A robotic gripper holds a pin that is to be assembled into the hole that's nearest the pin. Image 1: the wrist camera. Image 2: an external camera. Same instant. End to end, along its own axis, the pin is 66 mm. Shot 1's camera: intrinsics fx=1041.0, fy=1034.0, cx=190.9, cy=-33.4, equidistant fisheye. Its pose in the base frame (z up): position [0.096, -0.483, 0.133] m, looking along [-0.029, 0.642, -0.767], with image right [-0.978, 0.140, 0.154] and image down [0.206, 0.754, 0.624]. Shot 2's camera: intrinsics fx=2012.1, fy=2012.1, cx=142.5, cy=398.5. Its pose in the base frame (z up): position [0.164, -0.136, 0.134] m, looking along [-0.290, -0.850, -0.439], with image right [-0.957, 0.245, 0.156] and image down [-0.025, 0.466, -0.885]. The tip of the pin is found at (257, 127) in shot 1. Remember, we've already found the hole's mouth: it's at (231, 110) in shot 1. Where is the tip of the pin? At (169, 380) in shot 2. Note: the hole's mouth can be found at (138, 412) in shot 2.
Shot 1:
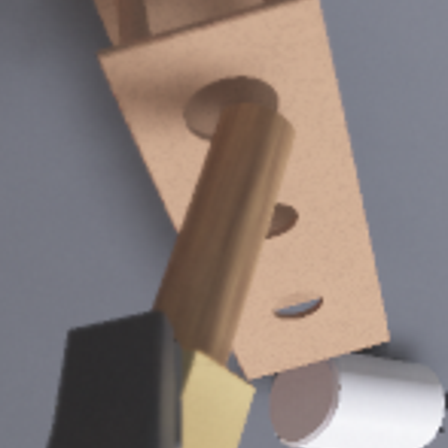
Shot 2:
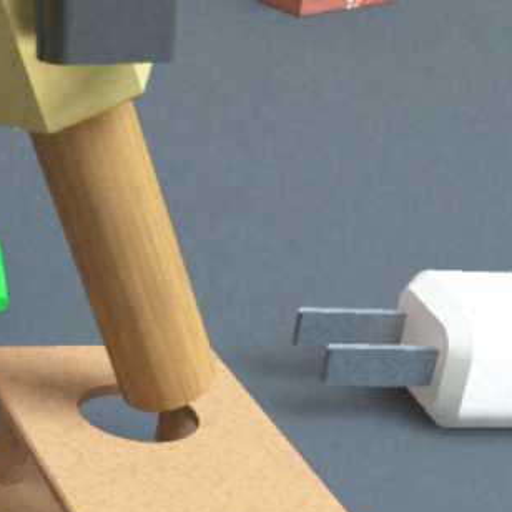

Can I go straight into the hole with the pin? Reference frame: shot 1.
No. Swing the pin's back end 27° right and 2° closer to the camera, pivoting on its tip. Shift the pin 3 mm left. Then push it straight in.
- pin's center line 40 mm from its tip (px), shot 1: (184, 348)
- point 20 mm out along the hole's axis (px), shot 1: (255, 205)
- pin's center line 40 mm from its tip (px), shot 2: (78, 113)
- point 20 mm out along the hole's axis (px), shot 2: (163, 270)
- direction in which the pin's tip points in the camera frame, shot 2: [0.27, 0.77, 0.57]
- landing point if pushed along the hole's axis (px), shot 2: (163, 413)
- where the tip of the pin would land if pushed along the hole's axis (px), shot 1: (251, 106)
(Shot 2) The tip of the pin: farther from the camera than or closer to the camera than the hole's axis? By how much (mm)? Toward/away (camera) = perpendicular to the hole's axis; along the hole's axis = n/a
farther, 1 mm
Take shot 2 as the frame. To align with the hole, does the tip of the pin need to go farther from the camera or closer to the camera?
closer
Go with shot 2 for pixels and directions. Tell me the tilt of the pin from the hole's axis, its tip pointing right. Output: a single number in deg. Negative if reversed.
24
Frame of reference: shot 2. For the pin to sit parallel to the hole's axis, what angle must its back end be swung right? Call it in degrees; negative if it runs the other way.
24
